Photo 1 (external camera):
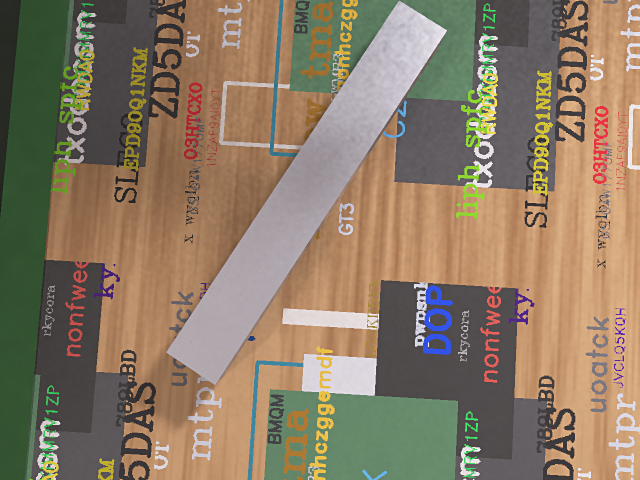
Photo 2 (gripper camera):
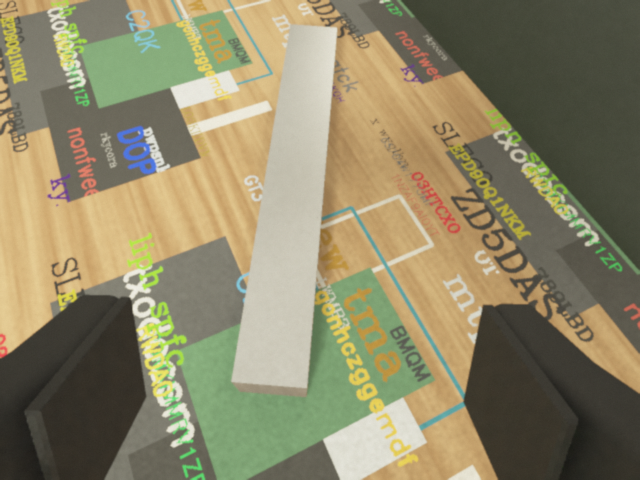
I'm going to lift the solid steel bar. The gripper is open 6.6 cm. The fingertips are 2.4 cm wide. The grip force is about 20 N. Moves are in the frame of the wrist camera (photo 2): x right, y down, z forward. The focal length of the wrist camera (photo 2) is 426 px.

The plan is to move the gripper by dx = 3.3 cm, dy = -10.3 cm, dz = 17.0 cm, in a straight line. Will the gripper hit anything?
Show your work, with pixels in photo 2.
Path of the gripper's tip: [307, 351] to [370, 105]
Height above the table: 13.2 cm to 3.1 cm
After 19.1 cm, a finger hits the solid steel bar at [304, 128].
Answer: Yes.

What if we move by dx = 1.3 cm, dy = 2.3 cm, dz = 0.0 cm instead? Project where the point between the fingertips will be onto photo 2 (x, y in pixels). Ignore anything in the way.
[374, 468]

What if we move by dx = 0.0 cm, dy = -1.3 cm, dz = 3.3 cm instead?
[310, 271]

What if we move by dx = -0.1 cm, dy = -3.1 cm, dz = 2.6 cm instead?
[305, 205]
